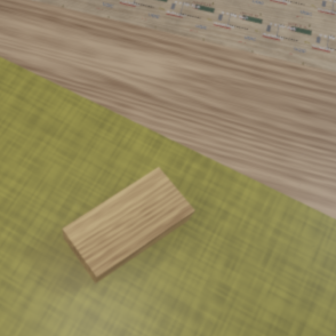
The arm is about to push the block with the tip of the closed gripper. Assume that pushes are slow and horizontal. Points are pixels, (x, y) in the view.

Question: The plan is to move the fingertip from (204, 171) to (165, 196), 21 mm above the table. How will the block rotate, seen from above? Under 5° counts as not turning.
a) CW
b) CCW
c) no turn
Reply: c
